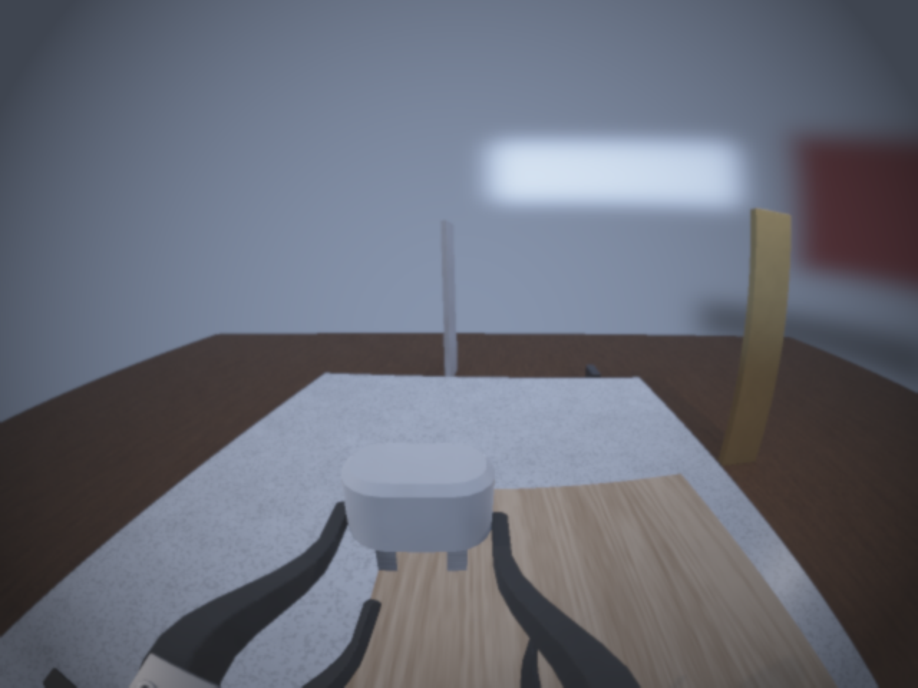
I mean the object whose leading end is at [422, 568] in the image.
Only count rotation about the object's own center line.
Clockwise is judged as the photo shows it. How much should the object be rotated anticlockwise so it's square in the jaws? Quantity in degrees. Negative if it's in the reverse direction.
-6

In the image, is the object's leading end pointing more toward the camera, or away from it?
Away

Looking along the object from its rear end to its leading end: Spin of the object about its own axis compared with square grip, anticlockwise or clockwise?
Anticlockwise
